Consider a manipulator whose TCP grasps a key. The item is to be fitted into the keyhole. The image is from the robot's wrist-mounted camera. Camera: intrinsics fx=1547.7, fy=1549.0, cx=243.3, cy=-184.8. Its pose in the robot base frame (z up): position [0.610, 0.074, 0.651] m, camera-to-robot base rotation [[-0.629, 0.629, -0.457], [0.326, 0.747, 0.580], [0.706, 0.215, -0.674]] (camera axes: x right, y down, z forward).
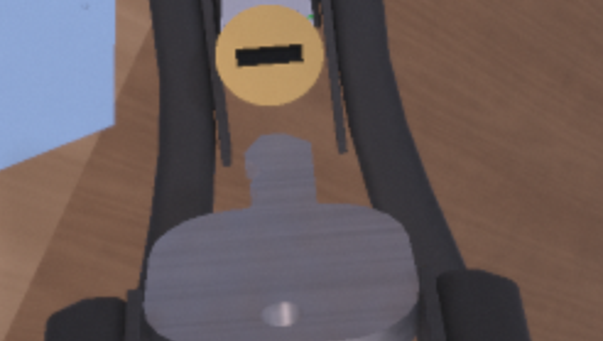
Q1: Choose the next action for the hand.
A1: It's lined up and straight, so slide it straight in.

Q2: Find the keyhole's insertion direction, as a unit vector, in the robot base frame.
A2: [-0.59, 0.39, -0.71]

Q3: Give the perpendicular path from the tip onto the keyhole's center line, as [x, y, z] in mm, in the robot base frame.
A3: [0.0, 0.0, 0.0]
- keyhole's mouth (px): [269, 55]
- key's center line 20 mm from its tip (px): [278, 225]
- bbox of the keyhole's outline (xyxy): [235, 43, 303, 67]
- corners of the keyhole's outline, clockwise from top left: [235, 48], [302, 43], [303, 61], [236, 67]
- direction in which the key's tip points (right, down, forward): [0.00, -0.23, 0.97]
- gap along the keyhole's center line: 27.1 mm
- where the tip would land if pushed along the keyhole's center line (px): [269, 55]
